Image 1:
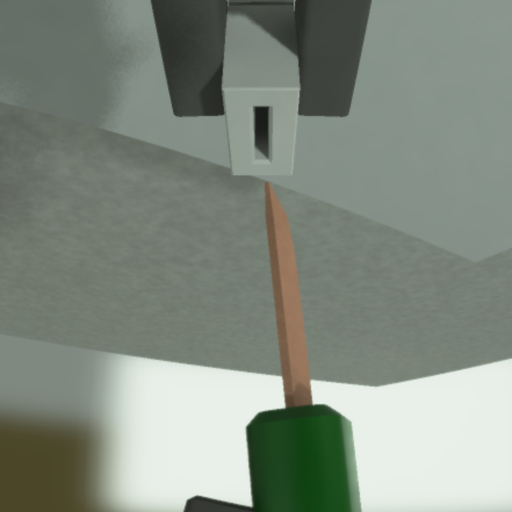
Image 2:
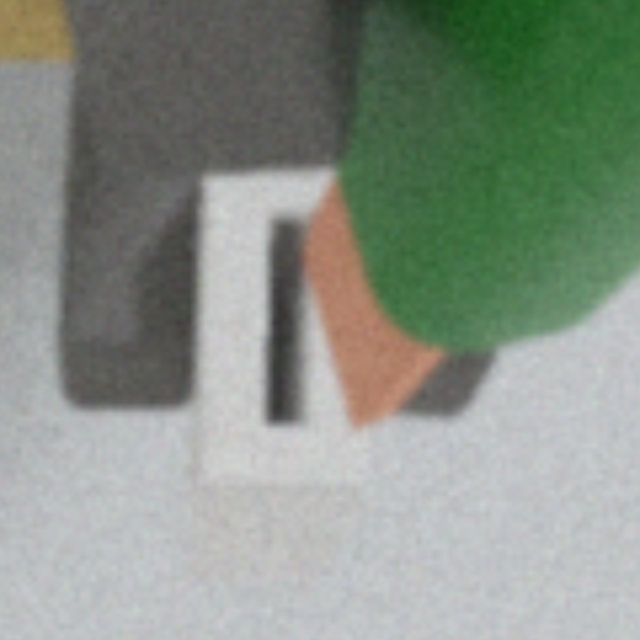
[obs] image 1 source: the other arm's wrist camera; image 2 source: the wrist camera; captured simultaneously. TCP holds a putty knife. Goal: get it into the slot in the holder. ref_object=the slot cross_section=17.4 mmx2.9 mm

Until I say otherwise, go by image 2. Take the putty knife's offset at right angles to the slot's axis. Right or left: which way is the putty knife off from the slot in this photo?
It's off to the right.
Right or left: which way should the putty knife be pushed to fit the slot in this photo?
It should be pushed to the left.
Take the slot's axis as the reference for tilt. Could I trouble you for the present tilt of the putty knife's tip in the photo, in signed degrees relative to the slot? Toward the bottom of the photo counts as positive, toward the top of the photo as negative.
+2°
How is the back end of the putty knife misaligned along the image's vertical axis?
Tilted up
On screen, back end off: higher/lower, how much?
Higher, 2°
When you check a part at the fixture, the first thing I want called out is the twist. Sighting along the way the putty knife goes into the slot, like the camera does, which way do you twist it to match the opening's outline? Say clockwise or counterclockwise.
clockwise
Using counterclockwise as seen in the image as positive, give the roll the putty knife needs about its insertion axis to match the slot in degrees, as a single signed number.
-17
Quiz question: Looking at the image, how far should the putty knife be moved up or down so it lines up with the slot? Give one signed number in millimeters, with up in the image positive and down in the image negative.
+4.9 mm
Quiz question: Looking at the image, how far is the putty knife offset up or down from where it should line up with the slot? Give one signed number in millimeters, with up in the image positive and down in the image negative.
-4.9 mm
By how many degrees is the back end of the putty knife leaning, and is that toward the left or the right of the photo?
5°, toward the right.
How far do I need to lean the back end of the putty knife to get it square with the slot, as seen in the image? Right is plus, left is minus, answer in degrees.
-5°
